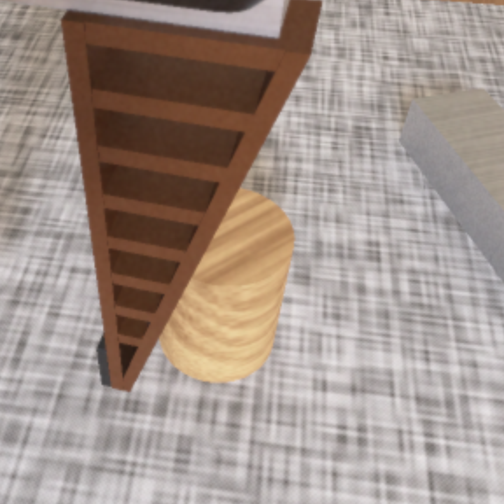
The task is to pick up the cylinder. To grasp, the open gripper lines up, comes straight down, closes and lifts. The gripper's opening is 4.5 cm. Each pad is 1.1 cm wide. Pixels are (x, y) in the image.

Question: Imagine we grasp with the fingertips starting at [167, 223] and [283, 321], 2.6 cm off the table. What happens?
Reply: It's held firmly, and lifts cleanly.
